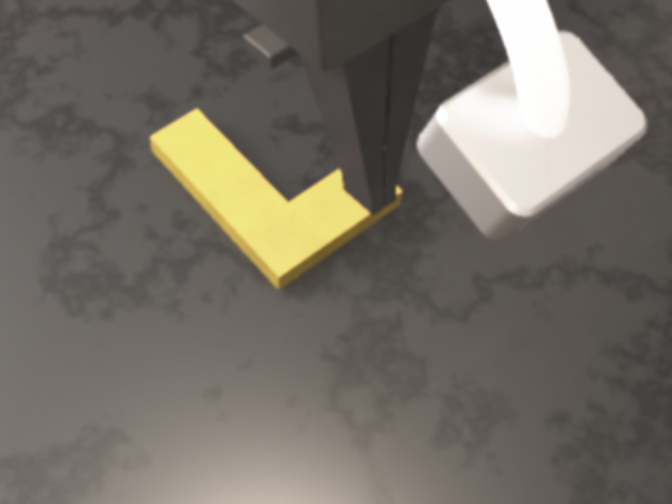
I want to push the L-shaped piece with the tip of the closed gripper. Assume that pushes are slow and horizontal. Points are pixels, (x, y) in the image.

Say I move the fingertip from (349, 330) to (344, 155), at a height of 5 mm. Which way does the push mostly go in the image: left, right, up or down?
up

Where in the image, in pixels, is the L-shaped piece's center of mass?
(270, 197)

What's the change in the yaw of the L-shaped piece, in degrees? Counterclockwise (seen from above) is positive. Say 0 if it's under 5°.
37
